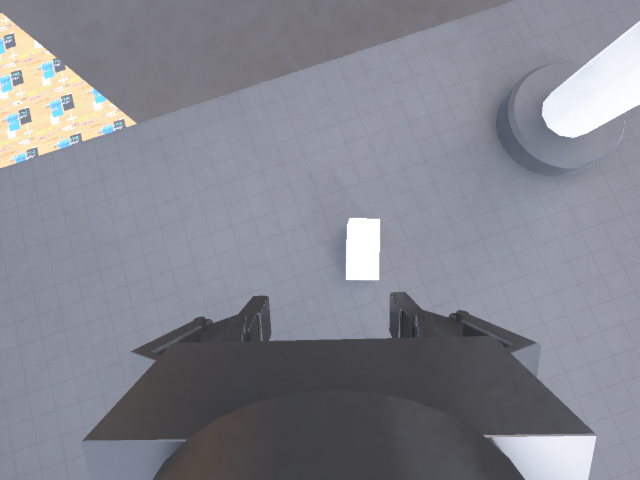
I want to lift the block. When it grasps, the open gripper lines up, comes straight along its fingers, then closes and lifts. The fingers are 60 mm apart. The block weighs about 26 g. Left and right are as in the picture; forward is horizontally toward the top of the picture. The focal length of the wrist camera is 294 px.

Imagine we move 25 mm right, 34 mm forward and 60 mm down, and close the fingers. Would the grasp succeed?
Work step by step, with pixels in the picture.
Open fingertips: [322, 256] and [405, 254]
Their height above the table: 27 mm
Way in: clear.
The fingers overlap it by 7 mm from their tips.
Width at the pads: 22 mm
Once gripped, the pads press on it head-on.
Weight: about 26 g
Center of mass: [361, 250]
The pads can hold that.
Answer: Yes.

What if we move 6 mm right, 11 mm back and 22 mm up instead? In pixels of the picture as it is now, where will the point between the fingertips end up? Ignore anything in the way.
[344, 345]

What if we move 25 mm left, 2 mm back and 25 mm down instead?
[286, 311]

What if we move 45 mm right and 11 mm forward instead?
[418, 291]

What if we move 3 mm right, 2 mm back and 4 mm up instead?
[335, 318]

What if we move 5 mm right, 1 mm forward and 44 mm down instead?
[336, 304]

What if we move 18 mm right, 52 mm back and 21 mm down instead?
[361, 407]

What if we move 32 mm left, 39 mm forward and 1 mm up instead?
[268, 237]

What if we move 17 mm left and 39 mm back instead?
[294, 394]
